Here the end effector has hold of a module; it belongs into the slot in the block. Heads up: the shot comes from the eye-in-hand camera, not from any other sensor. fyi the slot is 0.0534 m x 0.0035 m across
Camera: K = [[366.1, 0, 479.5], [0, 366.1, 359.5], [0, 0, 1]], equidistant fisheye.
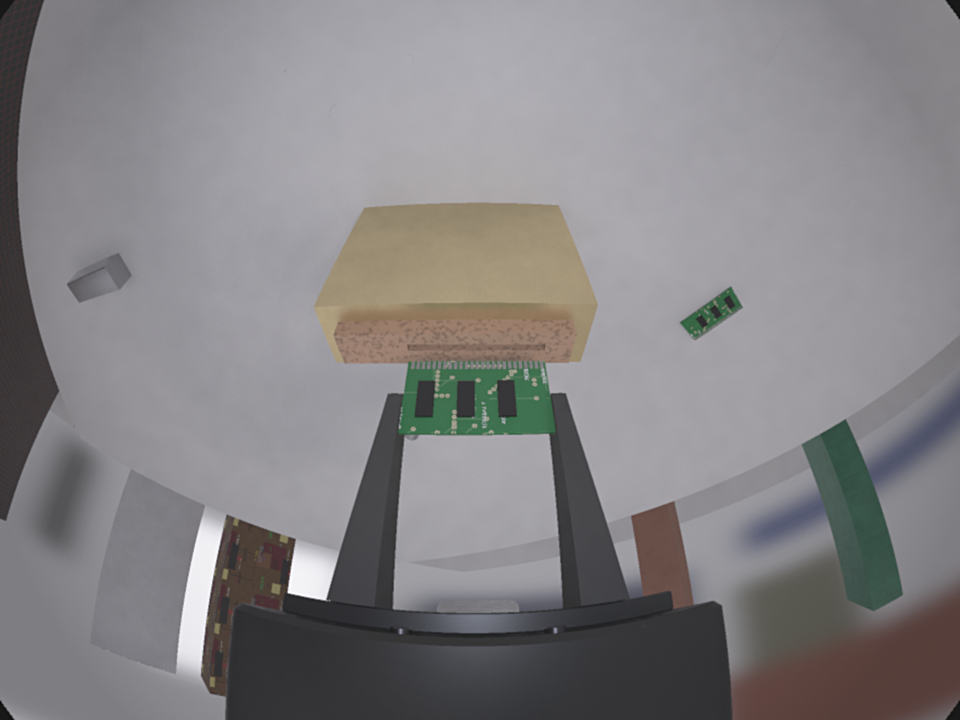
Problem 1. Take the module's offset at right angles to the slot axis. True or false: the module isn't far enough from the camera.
False
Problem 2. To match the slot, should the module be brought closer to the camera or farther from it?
Closer
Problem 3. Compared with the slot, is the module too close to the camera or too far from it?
Too far
